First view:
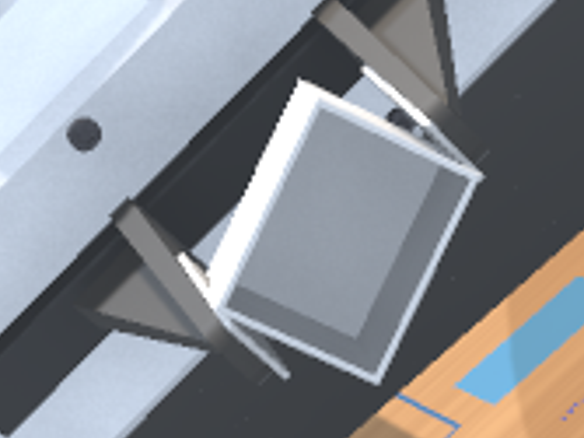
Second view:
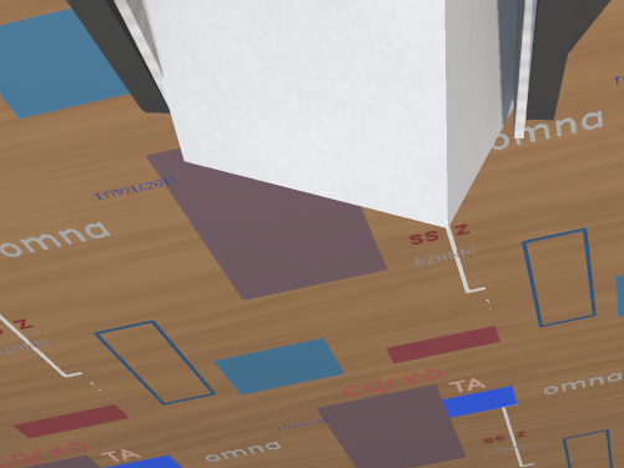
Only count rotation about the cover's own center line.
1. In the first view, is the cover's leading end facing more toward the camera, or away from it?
Toward
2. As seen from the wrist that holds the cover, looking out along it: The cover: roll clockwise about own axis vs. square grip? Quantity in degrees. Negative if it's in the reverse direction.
19
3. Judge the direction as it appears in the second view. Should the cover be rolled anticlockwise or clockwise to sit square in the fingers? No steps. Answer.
Anticlockwise
